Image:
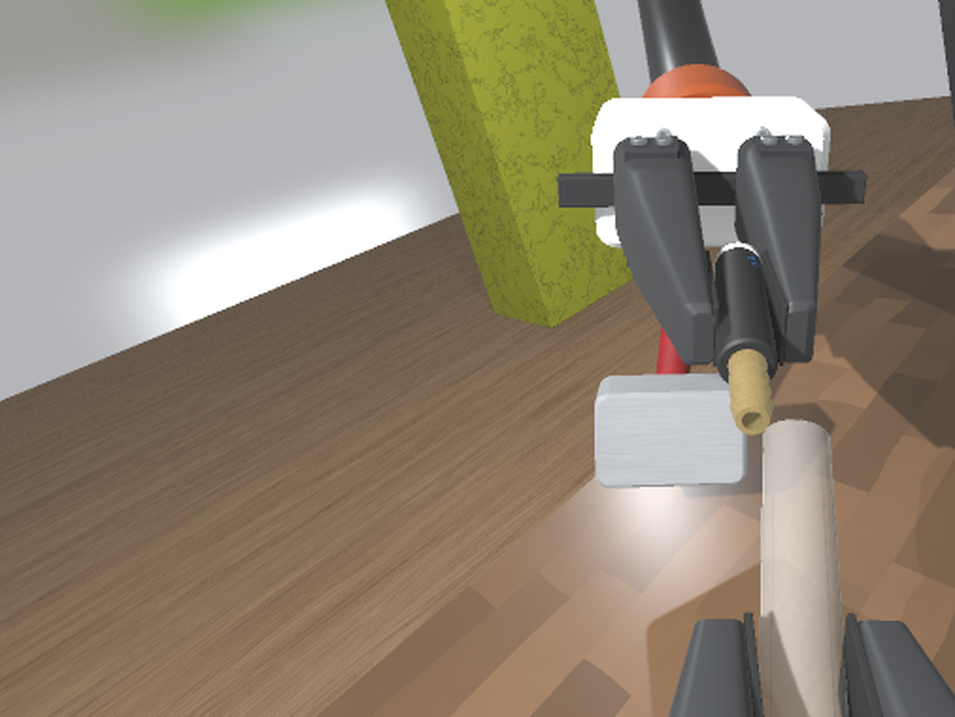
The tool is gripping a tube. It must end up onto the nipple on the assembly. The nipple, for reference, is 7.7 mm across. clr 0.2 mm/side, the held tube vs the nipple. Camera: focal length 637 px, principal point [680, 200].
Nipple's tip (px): [752, 420]
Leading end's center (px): [796, 436]
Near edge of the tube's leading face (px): [793, 418]
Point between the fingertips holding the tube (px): [795, 653]
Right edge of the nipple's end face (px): [769, 419]
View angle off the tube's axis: 61°
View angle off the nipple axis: 40°
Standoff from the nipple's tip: 2.0 mm
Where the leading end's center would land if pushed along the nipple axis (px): [794, 428]
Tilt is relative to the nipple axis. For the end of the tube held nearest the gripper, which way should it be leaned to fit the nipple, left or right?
right
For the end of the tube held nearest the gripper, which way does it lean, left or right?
left
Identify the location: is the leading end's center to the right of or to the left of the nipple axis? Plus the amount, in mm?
7.0 mm right
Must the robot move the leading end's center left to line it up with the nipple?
Yes
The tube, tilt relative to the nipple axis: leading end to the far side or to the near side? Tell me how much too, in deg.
19° to the near side
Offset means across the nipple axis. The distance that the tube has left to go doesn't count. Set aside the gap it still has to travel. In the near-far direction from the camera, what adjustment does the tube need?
Move it nearer the camera.
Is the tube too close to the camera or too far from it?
Too far
